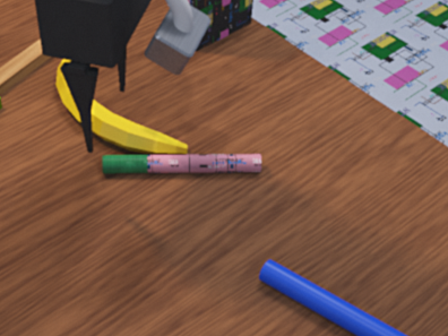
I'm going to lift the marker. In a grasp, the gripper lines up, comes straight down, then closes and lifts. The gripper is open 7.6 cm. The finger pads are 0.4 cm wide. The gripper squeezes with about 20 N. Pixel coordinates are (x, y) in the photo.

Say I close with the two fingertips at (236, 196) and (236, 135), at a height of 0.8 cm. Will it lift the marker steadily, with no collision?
Yes
